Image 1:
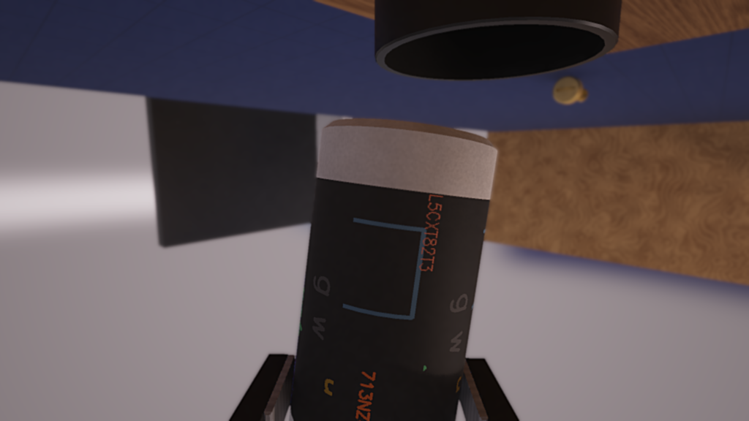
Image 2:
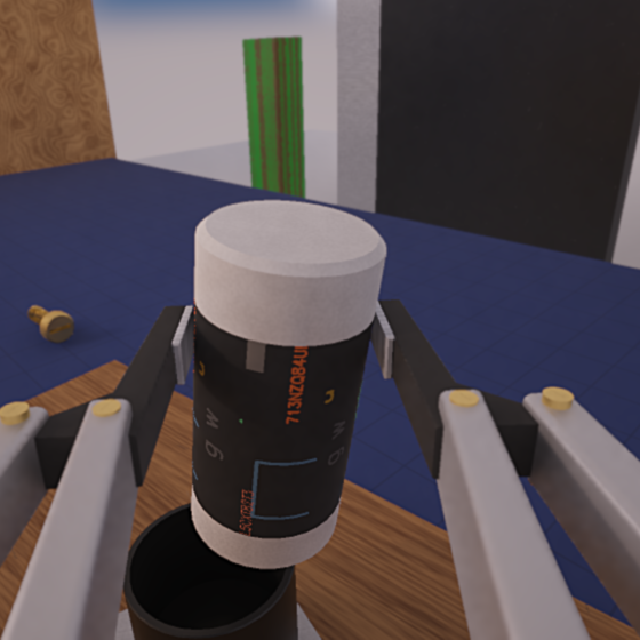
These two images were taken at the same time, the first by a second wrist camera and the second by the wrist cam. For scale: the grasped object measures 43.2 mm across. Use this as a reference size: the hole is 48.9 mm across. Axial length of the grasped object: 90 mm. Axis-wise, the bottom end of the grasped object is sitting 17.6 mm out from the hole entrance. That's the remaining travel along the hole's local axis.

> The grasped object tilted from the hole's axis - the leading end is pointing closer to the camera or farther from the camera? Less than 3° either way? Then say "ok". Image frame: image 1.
farther

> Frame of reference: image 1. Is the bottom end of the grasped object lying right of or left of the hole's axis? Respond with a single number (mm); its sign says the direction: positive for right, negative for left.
-18.0

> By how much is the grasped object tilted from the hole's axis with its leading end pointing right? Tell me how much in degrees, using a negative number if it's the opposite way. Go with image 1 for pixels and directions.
6

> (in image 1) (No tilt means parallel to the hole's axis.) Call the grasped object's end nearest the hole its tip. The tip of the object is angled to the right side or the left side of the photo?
It is angled to the right side.

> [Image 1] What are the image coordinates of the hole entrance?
[485, 59]

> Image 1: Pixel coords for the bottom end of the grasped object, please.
[409, 134]

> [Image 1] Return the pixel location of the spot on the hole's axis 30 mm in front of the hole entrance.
[480, 184]

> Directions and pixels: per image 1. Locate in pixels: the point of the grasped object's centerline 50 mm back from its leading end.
[383, 326]

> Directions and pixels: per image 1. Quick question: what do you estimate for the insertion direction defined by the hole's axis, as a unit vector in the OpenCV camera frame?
[0.00, -0.99, -0.15]

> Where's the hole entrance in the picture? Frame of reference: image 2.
[209, 558]

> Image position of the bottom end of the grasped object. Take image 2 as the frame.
[264, 510]

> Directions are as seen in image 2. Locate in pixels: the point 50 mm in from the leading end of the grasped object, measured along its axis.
[277, 372]

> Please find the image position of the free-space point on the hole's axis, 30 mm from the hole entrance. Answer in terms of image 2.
[199, 482]

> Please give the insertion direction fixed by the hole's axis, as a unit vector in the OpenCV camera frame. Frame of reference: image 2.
[0.04, 0.91, 0.42]

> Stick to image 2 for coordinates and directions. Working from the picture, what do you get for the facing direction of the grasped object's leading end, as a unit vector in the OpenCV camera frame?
[-0.08, 0.88, 0.48]

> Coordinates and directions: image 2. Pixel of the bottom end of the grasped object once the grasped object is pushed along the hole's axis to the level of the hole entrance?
[267, 553]

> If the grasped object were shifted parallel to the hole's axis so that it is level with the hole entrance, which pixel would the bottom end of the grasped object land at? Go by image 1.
[410, 60]

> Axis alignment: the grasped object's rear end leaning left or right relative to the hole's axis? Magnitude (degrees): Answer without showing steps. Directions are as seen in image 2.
right, 7°

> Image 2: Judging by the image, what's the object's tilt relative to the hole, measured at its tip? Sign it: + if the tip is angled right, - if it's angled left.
-7°
